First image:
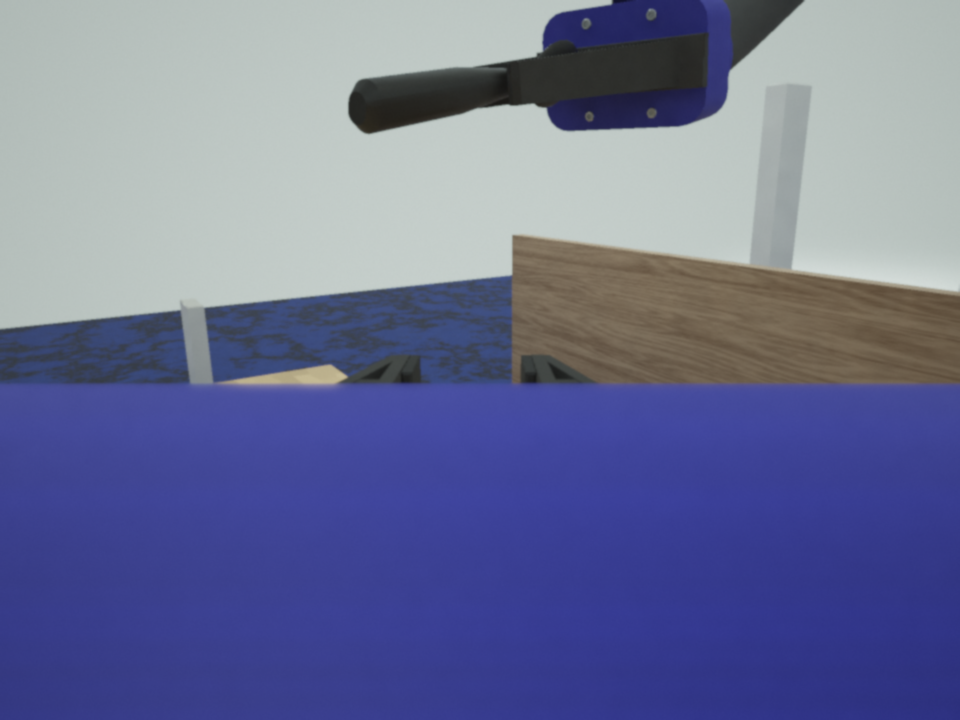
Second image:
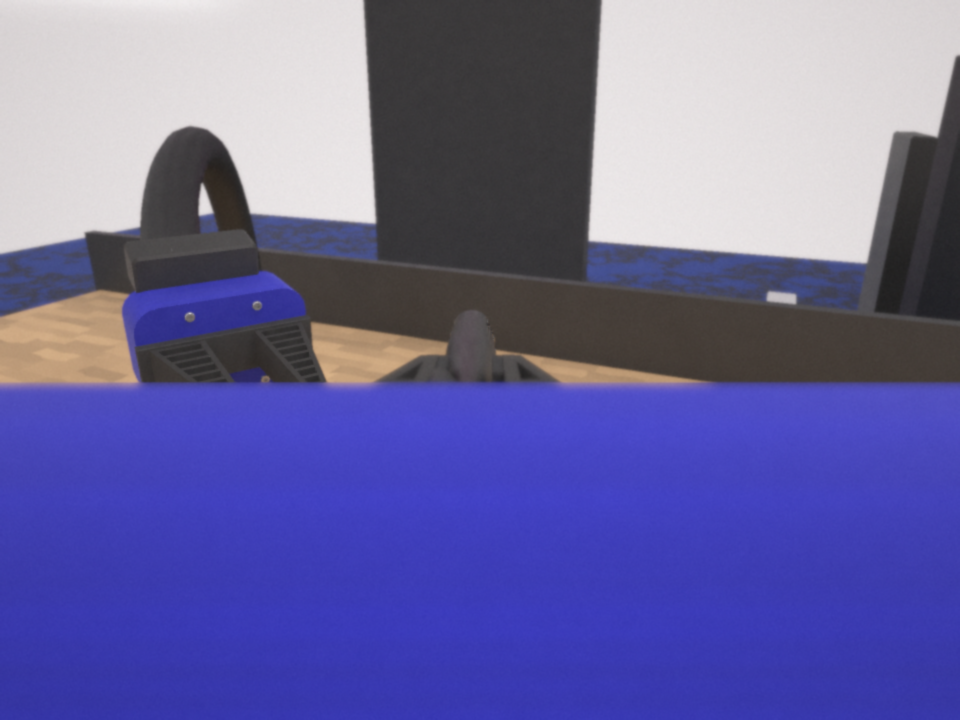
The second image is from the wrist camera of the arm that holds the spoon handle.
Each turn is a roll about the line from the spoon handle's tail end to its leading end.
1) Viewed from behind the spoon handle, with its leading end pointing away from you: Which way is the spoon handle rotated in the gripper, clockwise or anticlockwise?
anticlockwise
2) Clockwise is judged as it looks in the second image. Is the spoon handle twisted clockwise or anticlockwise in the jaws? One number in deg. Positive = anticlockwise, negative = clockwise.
20
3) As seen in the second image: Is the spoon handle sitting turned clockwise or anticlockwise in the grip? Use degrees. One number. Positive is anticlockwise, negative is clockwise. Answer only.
20
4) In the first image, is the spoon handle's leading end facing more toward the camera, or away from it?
toward
